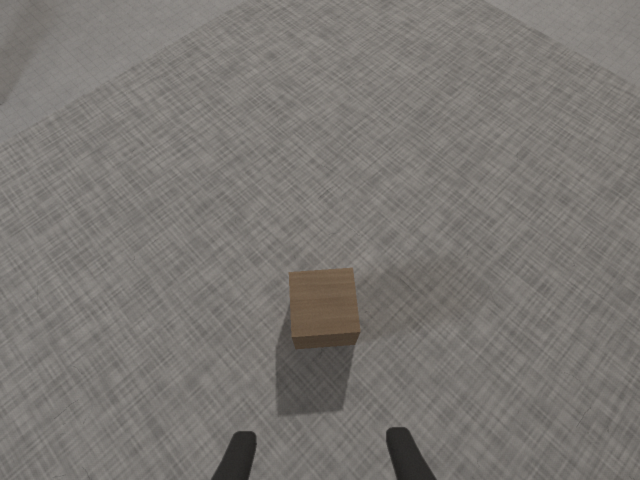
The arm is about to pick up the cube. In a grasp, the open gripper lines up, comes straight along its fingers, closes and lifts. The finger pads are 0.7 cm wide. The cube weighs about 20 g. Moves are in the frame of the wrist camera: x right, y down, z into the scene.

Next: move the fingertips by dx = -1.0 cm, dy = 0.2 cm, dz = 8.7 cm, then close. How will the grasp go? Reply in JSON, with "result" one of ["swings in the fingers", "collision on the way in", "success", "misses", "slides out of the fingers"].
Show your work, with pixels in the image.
Open fingertips: (264, 356) and (336, 354)
Their height above the table: 1.4 cm
Way in: clear.
Between the pads: nothing. They close 0.3 cm to the side of it.
Answer: {"result": "misses"}
